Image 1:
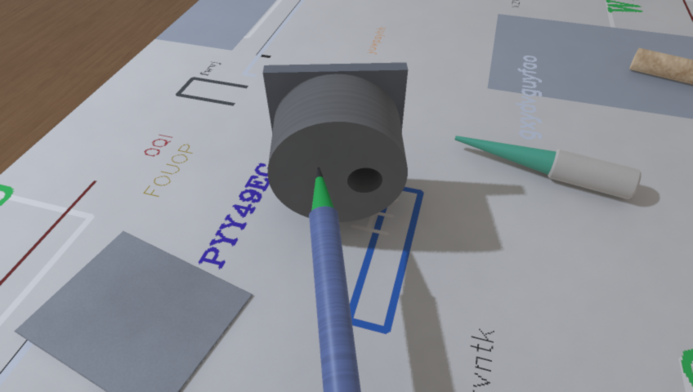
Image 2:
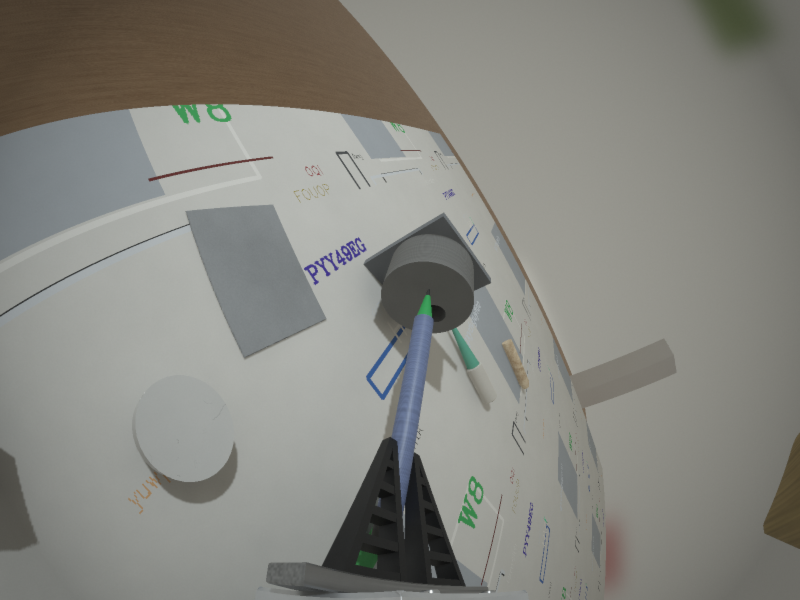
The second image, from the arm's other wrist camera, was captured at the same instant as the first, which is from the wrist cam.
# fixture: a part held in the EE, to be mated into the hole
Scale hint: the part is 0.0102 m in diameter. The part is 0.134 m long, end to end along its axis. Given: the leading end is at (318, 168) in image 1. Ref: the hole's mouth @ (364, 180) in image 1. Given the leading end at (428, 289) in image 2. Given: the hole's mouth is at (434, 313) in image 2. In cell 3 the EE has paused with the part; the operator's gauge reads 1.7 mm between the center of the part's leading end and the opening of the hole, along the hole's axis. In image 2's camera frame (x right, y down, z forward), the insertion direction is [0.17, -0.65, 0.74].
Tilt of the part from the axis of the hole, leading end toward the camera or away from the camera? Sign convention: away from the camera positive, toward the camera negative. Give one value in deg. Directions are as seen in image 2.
-7
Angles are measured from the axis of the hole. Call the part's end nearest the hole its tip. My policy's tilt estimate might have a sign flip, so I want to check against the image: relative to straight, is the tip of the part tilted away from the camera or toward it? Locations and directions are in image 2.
The tip is tilted toward the camera.
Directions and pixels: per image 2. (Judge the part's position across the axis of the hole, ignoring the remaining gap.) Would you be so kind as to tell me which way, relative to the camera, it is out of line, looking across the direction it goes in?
Toward the camera
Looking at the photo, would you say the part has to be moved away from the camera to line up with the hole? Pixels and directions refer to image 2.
Yes
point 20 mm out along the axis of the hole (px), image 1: (367, 218)
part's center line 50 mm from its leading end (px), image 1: (330, 284)
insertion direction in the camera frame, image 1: [-0.02, -0.73, 0.68]
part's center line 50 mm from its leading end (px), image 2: (416, 366)
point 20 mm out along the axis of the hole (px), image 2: (430, 337)
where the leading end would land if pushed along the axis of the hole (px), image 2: (429, 287)
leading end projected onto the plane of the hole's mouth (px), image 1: (318, 165)
